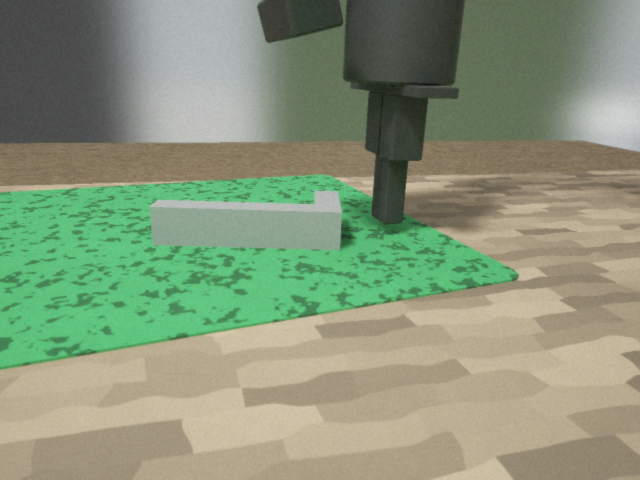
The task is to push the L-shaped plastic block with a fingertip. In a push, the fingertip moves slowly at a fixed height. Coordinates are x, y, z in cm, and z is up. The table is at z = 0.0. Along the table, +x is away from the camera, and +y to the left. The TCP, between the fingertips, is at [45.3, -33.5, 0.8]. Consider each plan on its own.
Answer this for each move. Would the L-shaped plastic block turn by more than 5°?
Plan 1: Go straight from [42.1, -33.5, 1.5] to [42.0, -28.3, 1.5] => No
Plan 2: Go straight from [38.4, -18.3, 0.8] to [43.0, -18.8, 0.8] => Yes
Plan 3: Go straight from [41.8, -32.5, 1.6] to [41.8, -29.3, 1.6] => No
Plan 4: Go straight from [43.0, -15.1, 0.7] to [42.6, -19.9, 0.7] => No
